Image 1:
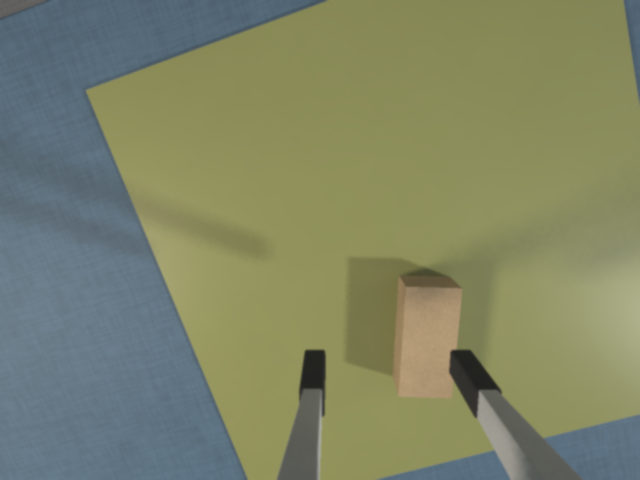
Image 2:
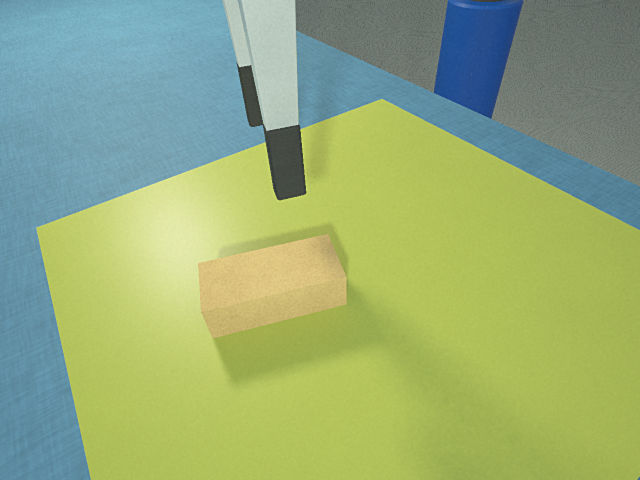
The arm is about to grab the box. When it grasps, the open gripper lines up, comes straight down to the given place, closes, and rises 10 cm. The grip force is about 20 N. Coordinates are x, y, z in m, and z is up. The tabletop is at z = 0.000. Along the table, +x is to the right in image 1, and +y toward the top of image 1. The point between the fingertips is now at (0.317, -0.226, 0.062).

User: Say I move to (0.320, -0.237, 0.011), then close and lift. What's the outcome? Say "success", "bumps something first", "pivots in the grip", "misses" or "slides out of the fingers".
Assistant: bumps something first
